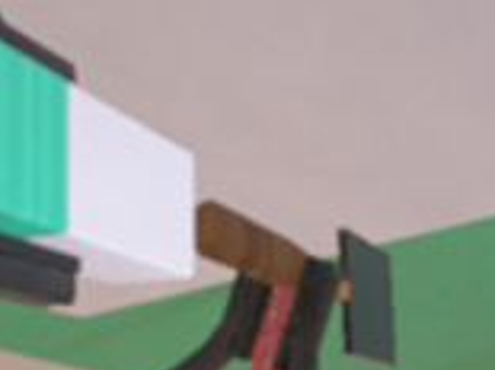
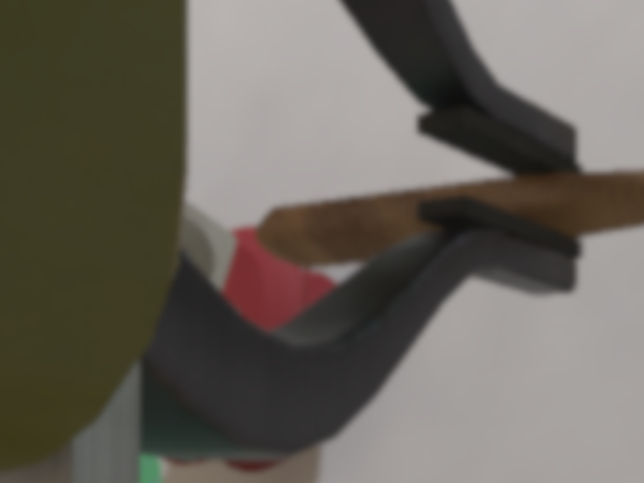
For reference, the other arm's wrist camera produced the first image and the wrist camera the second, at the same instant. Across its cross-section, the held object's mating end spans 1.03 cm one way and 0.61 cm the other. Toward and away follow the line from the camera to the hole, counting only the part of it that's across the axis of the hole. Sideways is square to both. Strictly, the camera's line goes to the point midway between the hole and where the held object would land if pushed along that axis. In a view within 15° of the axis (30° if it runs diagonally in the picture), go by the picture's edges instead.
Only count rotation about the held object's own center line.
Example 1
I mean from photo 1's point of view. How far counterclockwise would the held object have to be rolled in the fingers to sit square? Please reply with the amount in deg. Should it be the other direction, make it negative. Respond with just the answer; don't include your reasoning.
-22

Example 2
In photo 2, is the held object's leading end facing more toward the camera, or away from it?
Away
